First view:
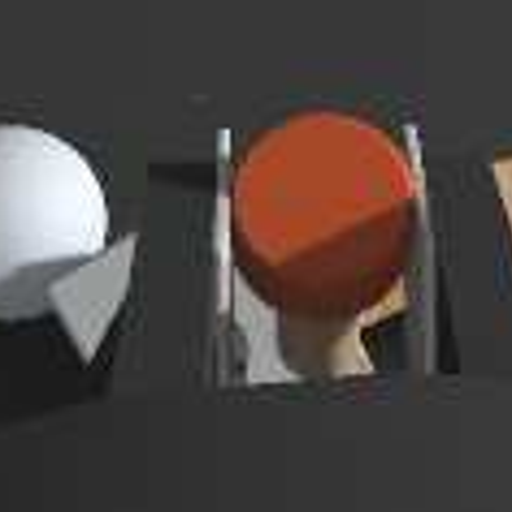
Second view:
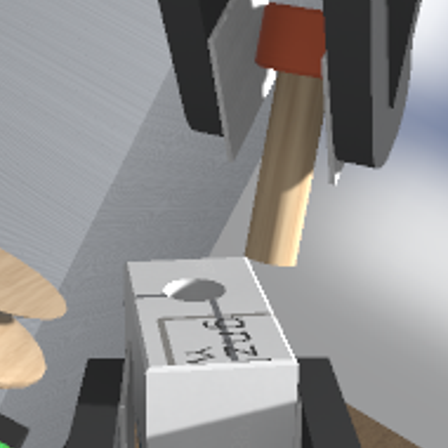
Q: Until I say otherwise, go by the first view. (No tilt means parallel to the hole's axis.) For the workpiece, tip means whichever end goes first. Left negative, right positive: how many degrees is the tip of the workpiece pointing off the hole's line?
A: -5°

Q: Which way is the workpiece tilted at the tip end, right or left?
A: Left

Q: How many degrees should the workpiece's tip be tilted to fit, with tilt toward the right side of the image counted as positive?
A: 5°

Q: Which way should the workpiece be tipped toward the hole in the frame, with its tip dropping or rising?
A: rising

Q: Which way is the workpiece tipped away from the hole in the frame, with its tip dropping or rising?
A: dropping

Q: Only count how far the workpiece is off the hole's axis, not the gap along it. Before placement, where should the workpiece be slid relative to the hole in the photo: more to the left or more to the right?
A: It should be slid more to the left.
